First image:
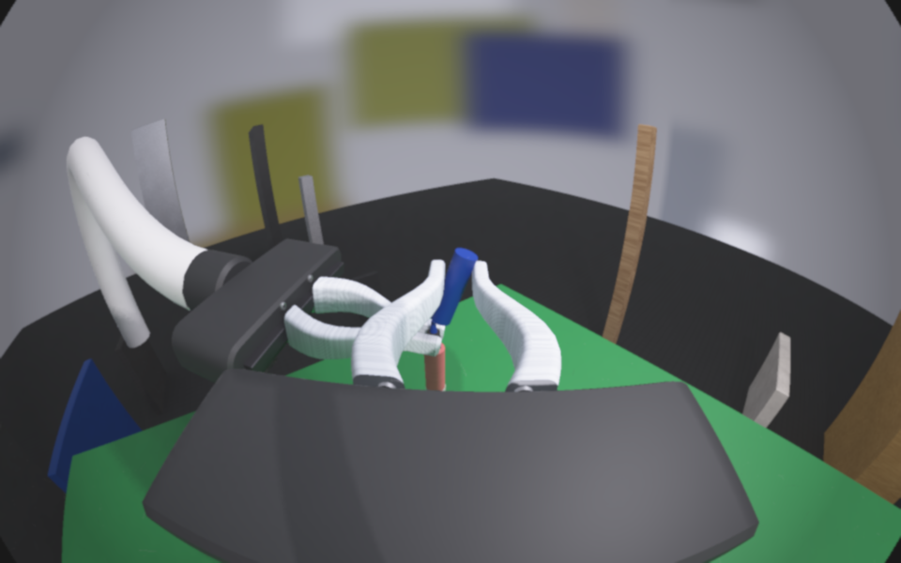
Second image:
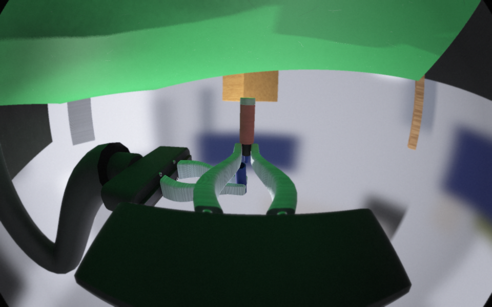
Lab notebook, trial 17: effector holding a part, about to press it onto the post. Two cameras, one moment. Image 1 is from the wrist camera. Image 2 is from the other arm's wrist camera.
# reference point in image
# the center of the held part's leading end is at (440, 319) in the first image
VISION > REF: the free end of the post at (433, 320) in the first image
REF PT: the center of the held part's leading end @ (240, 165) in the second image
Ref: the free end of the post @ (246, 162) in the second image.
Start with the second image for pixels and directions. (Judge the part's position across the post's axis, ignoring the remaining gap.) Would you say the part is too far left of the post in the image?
Yes
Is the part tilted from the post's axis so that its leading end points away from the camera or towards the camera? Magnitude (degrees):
19° towards
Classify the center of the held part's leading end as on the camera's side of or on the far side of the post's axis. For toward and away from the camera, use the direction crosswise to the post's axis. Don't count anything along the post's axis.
far side
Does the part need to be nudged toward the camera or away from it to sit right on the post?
Toward it
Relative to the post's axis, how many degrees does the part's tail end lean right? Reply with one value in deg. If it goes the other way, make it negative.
2
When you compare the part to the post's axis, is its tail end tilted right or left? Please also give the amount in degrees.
2° right
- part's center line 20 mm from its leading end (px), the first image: (452, 288)
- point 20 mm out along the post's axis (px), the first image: (432, 289)
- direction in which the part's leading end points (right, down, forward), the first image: [-0.33, 0.83, 0.46]
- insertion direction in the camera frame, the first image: [-0.01, 0.88, 0.48]
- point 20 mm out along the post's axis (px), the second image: (245, 181)
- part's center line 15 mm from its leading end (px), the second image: (240, 176)
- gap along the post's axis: 0.54 cm
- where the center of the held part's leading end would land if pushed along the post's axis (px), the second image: (240, 160)
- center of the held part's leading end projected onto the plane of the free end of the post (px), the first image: (440, 327)
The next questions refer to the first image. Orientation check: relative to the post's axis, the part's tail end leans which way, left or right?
right
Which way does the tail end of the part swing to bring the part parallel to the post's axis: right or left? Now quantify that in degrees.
19° left
